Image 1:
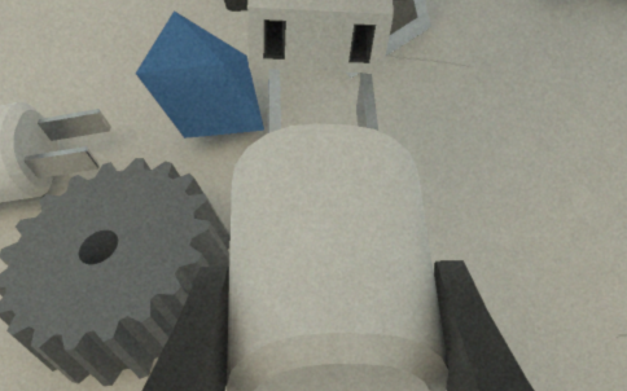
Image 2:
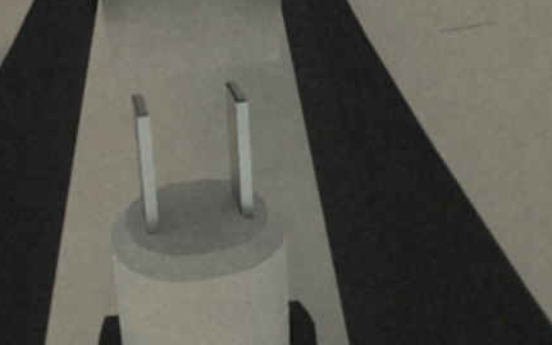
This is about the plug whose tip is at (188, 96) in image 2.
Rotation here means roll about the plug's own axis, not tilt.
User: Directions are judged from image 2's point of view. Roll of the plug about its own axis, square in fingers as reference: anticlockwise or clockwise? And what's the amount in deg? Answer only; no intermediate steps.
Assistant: Anticlockwise, 6 deg

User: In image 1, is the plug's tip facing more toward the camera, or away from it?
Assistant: Away

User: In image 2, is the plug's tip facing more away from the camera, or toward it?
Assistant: Toward
